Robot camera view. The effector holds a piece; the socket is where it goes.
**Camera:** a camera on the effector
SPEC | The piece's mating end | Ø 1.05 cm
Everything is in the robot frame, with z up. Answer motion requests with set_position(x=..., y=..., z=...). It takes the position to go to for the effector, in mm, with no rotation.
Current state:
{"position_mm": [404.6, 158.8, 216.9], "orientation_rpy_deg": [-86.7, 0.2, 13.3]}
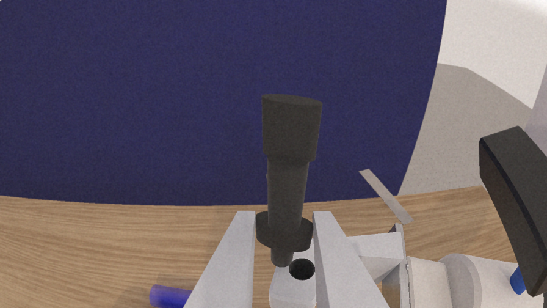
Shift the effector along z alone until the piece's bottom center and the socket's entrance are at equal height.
set_position(x=404.6, y=158.8, z=214.3)
